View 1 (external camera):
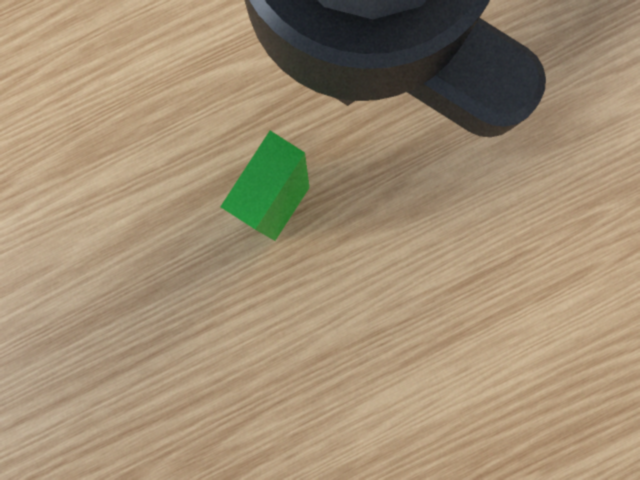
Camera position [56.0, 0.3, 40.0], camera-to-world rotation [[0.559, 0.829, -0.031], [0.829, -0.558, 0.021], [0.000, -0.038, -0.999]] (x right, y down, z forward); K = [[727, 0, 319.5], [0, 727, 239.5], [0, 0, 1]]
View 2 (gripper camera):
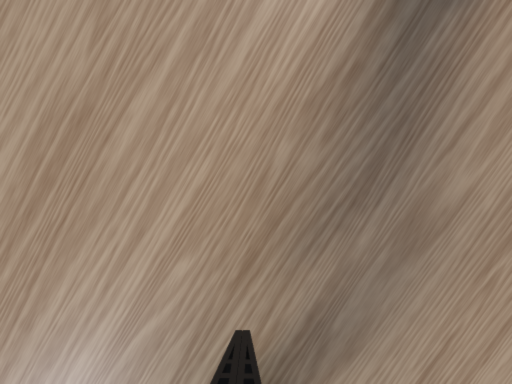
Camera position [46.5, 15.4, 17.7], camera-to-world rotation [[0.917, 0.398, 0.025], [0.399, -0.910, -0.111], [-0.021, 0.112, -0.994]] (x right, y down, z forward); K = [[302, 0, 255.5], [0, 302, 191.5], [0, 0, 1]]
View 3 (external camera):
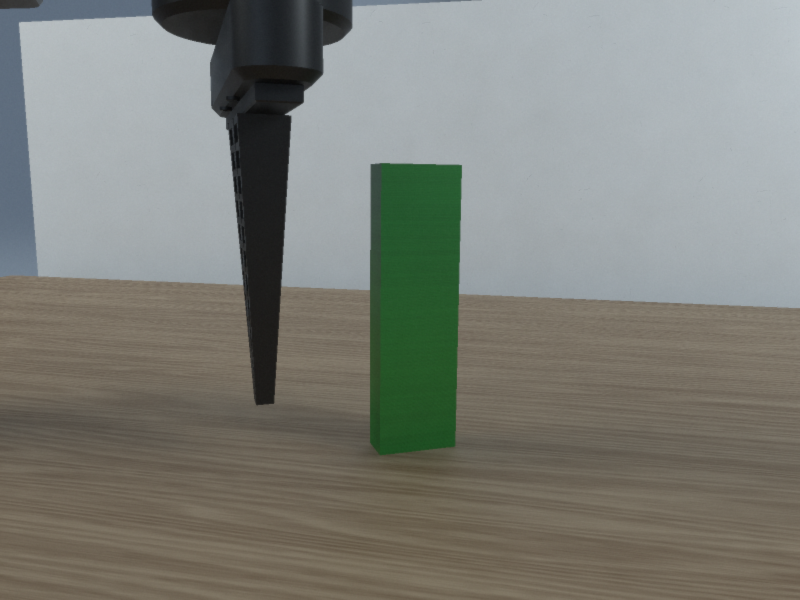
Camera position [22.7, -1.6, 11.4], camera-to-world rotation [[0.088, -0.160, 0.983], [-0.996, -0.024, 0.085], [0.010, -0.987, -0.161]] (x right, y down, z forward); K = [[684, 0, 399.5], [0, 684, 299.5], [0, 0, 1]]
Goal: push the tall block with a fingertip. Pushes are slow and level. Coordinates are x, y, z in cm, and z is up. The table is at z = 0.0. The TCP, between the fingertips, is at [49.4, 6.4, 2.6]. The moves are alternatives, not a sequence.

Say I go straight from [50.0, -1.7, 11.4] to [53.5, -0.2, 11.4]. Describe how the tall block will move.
It starts to tip over.

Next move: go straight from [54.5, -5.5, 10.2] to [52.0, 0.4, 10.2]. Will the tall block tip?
Yes

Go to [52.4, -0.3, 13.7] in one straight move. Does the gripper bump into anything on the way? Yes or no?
Yes

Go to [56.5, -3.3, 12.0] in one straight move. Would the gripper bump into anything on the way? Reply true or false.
true

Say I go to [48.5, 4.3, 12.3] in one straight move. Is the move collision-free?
Yes.
